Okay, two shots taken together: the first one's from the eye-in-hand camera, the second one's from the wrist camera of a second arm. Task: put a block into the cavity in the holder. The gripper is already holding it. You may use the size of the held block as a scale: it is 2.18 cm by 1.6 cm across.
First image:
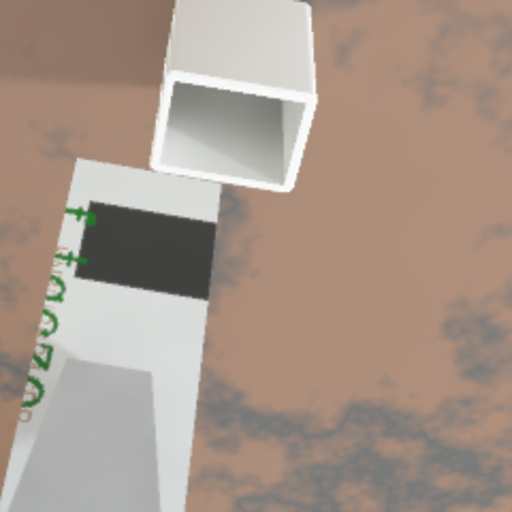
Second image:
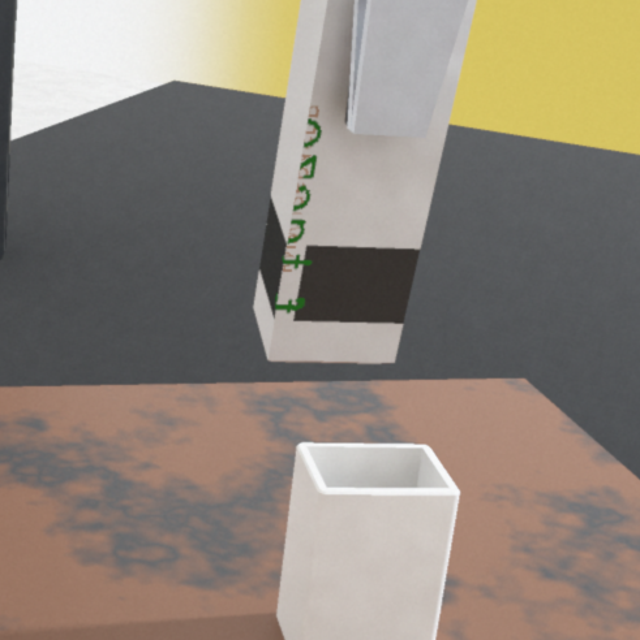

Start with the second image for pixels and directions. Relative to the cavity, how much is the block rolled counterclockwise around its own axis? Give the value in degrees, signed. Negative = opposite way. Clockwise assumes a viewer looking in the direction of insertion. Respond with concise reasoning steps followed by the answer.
Across its tip, its midline runs from [265, 337] to [377, 340]
Matched to the cavity, that would run from [265, 337] to [377, 340]
So it's rolled about 0°
=> 0

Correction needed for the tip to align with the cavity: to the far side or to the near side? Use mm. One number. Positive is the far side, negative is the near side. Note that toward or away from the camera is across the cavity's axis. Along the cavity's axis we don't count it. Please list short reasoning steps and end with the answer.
The second image: tip at [321, 339], cavity at [376, 466]
The first image: tip at [143, 201], cavity at [230, 134]
Let g be the gap along the axis, d the offset away from the second image's camera, and s the offset to the right in the second image
s ≈ -12.5 mm
In the second image it looks 20.3 mm out along the axis: 0.9 g + 0.43 d + 0.01 s = 20.3
In the first image it looks 10.8 mm out along the axis: 0.51 g - 0.78 d + 0.37 s = 10.8
Solving: g = 24.5 mm, d = -3.8 mm
=> 3.8

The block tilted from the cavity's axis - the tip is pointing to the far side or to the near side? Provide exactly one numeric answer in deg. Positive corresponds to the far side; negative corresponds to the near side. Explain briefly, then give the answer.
If it were straight, the block would be seen about 70° from end-on
It's seen about 57° from end-on
Its back end leans 70 - 57 = 13° to the near side, so its tip points to the far side
=> 13

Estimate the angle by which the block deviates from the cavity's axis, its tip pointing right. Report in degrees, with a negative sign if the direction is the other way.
-3
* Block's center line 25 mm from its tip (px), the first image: [121, 330]
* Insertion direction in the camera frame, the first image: [0.10, -0.64, 0.76]
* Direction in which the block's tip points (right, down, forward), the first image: [0.13, -0.79, 0.60]
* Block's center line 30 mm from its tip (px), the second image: [350, 185]
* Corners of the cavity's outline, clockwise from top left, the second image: [305, 446], [422, 447], [450, 488], [326, 487]
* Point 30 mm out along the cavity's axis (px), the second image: [398, 311]
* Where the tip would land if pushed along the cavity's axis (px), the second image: [306, 466]
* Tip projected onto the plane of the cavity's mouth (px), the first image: [155, 122]
